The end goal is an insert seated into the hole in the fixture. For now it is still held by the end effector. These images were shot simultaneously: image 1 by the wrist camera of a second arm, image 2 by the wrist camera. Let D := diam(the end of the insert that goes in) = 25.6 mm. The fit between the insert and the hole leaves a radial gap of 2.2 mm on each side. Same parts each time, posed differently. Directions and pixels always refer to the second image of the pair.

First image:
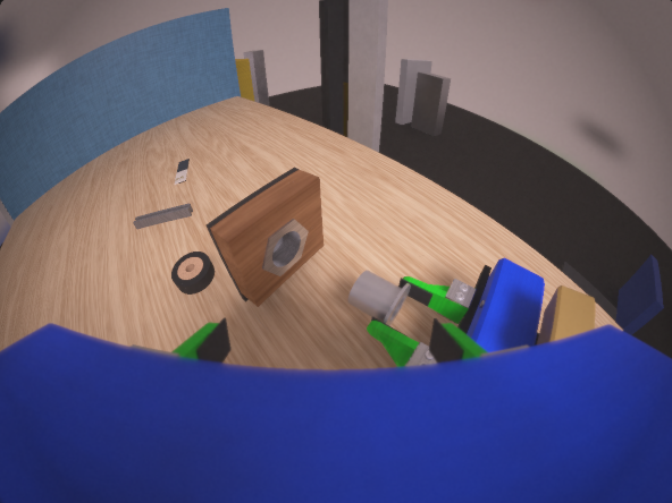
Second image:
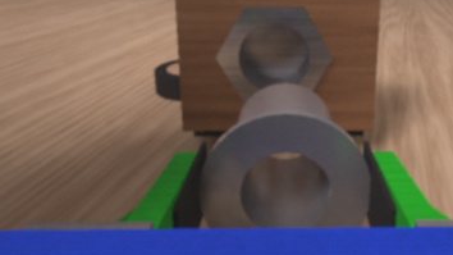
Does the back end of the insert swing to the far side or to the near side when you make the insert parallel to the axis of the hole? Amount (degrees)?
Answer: Far side, 1°
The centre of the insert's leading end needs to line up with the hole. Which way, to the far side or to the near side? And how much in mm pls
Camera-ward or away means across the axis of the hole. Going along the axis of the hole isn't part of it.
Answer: Near side, 0.7 mm
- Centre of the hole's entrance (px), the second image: [274, 58]

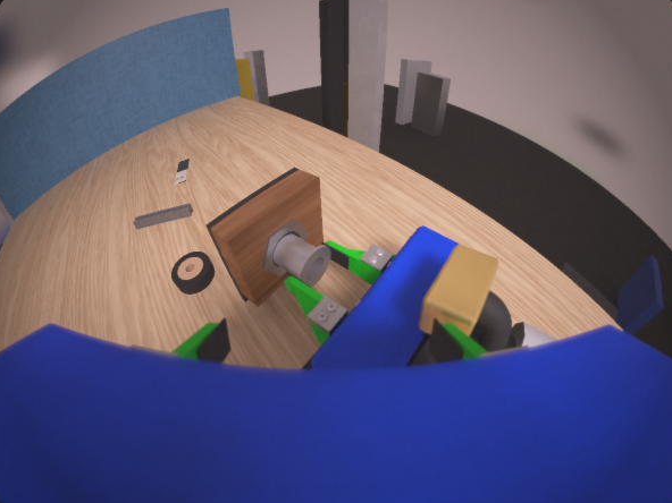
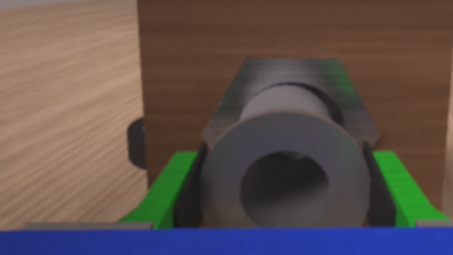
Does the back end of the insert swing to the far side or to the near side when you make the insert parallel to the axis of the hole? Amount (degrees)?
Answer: Near side, 1°
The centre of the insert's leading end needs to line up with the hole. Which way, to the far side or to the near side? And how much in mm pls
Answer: Far side, 1.5 mm
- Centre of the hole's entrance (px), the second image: [291, 134]

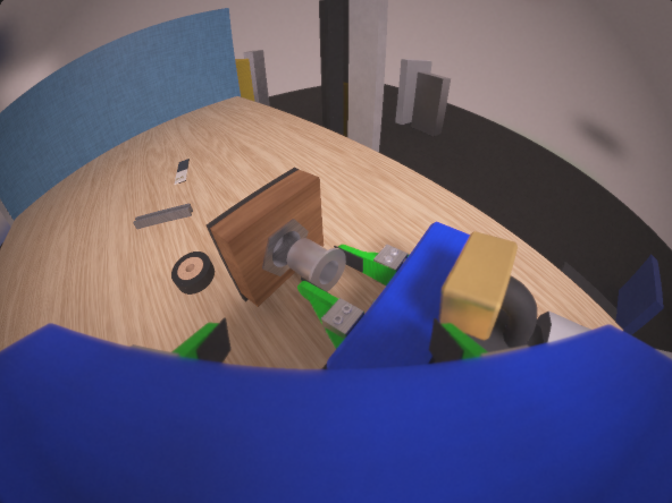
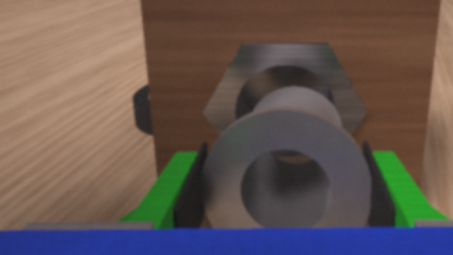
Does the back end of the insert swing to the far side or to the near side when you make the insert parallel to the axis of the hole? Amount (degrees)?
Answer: Far side, 6°
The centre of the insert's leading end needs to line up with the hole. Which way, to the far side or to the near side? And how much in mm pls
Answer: Near side, 0.2 mm
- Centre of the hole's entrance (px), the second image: [285, 112]
